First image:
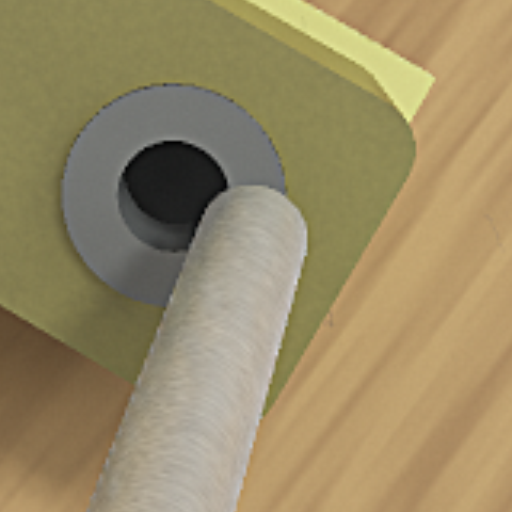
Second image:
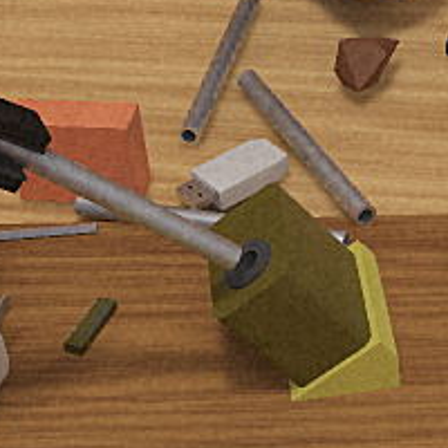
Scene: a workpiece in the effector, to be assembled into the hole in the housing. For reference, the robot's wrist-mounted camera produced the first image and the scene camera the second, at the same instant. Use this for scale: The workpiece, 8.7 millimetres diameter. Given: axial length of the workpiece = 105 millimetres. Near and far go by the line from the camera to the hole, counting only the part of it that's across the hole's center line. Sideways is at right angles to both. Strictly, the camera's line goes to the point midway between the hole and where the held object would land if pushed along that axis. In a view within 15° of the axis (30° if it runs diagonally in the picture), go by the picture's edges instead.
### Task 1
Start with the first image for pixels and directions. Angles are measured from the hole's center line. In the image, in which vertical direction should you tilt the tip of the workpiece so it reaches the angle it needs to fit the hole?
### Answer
Down

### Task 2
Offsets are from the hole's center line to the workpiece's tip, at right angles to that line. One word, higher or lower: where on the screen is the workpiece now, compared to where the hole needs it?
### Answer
lower

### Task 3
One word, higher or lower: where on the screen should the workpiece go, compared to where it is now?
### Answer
higher

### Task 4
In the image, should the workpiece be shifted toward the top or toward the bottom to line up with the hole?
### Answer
Toward the top

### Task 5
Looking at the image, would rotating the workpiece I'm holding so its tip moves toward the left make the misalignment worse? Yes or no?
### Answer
No

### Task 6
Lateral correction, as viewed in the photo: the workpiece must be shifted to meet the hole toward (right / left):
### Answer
Left

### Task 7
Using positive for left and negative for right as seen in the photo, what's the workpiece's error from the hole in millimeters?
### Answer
-6.6 mm

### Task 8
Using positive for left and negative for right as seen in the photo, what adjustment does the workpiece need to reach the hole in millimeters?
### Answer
+6.6 mm
